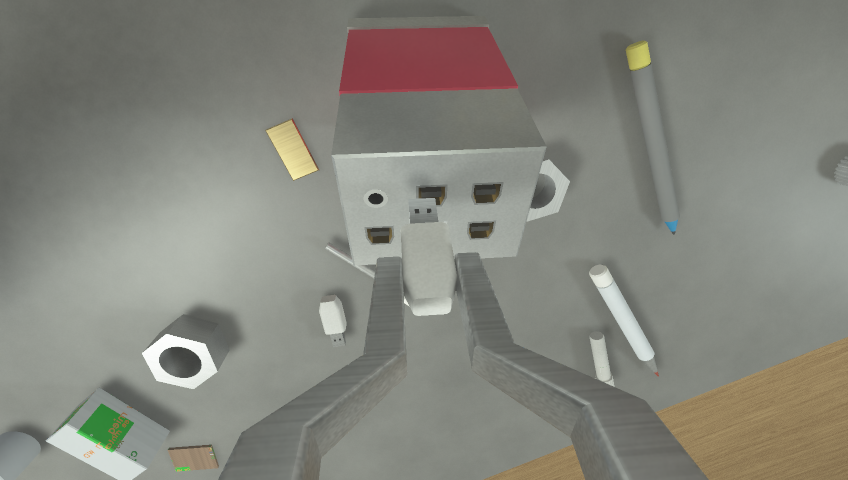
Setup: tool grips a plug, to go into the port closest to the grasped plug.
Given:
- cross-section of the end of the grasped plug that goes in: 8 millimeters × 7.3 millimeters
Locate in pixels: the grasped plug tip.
(421, 206)

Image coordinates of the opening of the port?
(431, 196)

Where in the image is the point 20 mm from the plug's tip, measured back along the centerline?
(426, 256)

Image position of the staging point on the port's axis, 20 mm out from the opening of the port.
(437, 242)

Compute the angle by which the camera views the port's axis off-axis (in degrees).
41 degrees

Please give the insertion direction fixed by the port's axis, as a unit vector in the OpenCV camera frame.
[-0.08, -0.72, 0.69]

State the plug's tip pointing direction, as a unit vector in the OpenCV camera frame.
[-0.08, -0.72, 0.69]

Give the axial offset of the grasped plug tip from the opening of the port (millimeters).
5.6 mm

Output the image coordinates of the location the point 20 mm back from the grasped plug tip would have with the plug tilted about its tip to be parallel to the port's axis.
(426, 256)

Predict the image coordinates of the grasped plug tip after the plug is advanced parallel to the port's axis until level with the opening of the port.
(420, 194)

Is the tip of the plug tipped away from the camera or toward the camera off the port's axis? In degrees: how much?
0 degrees

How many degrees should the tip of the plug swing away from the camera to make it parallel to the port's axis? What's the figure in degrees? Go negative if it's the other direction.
0

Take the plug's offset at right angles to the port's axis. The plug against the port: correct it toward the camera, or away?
away

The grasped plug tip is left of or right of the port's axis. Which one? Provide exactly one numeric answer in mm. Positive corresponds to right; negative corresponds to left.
-3.5

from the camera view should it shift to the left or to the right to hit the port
to the right
